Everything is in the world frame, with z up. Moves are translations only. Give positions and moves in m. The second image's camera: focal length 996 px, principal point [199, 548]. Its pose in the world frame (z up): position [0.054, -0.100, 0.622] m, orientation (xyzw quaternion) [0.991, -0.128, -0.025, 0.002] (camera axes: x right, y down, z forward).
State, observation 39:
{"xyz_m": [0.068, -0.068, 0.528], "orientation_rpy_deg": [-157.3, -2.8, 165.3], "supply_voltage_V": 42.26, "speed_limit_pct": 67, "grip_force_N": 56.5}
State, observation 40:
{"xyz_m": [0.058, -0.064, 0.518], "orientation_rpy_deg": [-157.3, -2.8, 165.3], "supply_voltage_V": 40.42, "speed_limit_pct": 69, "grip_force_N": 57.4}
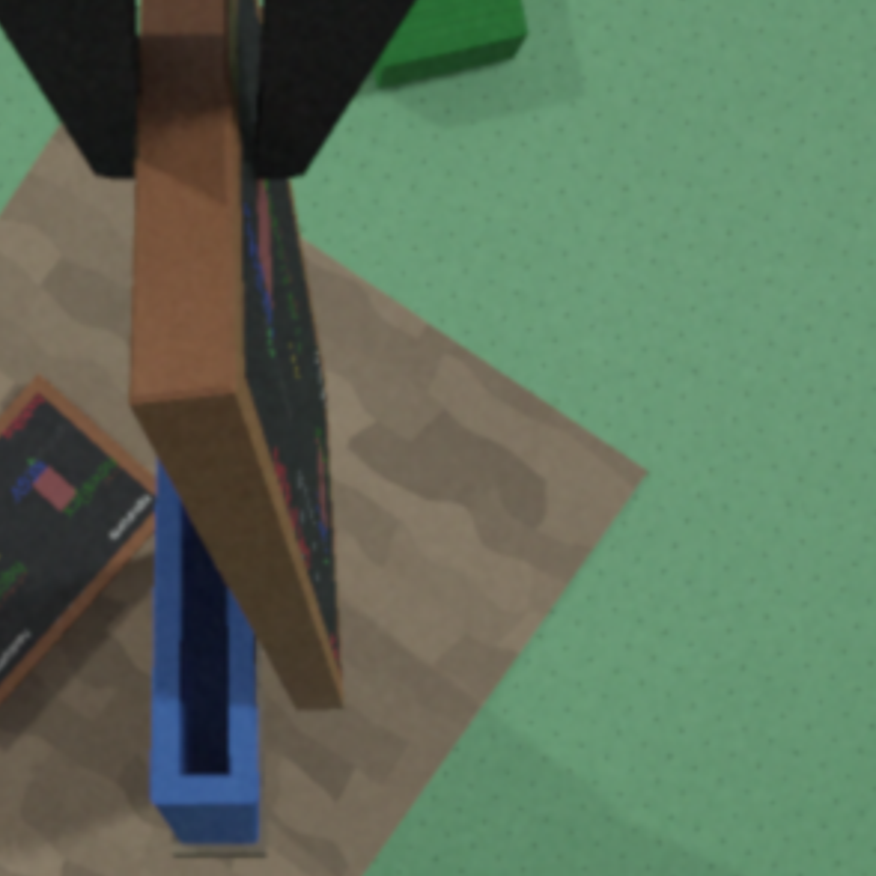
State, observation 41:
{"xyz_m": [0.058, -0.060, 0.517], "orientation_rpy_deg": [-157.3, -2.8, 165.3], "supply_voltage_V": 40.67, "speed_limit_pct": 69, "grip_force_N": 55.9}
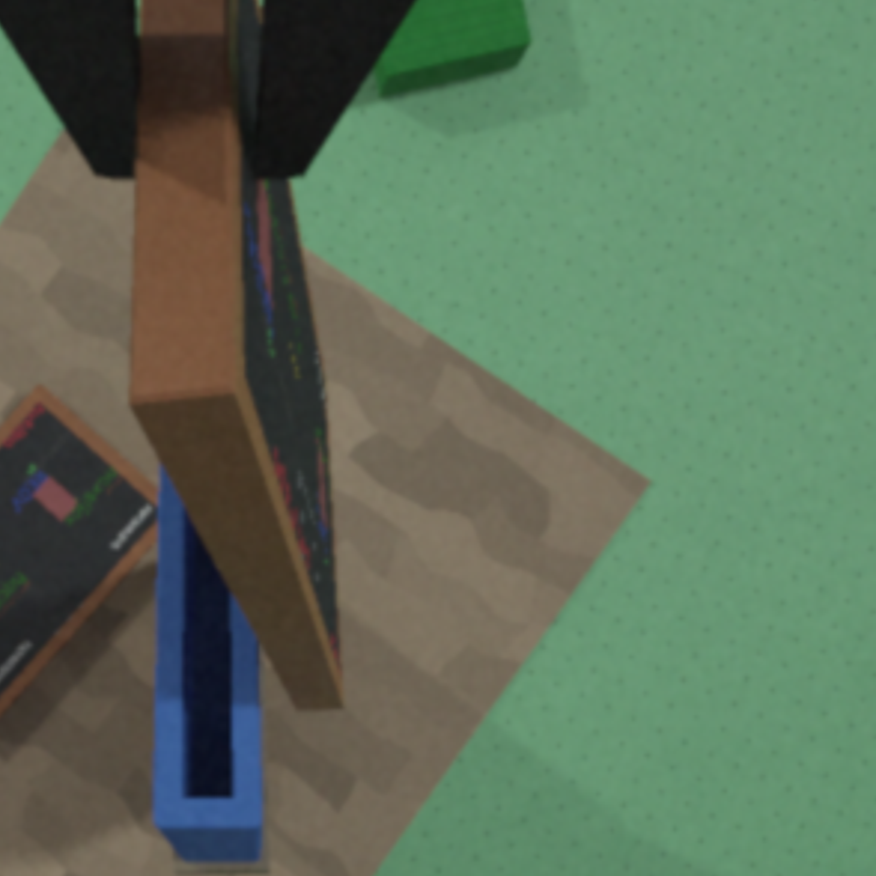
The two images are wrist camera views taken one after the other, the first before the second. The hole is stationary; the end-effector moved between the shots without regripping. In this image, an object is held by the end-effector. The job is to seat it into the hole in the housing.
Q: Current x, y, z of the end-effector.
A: [0.058, -0.060, 0.517]
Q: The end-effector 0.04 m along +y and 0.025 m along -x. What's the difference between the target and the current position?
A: [-0.025, 0.040, 0.000]
